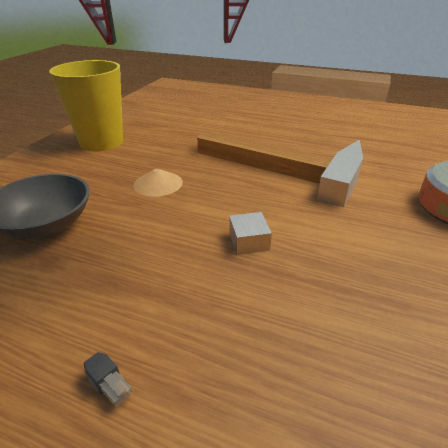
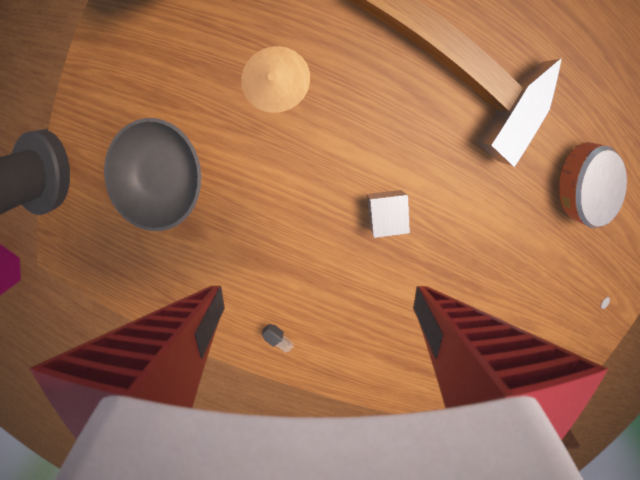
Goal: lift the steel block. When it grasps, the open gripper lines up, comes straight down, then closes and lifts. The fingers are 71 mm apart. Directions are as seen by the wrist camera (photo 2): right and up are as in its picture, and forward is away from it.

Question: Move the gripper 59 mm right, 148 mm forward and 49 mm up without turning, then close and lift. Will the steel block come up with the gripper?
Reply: Yes.

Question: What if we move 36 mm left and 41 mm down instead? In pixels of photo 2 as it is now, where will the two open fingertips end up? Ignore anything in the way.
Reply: (150, 385) and (316, 399)

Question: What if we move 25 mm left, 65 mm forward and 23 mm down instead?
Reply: (216, 314) and (338, 317)
